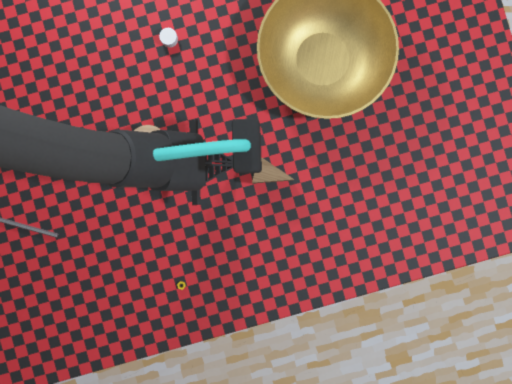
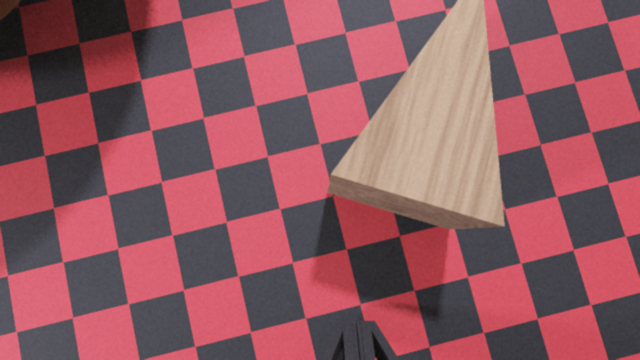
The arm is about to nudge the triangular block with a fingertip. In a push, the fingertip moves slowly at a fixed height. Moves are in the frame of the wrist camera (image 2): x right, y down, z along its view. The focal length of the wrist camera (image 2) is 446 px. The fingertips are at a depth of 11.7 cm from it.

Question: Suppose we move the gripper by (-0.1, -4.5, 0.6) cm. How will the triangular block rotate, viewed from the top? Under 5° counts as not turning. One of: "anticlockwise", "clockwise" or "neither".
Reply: clockwise
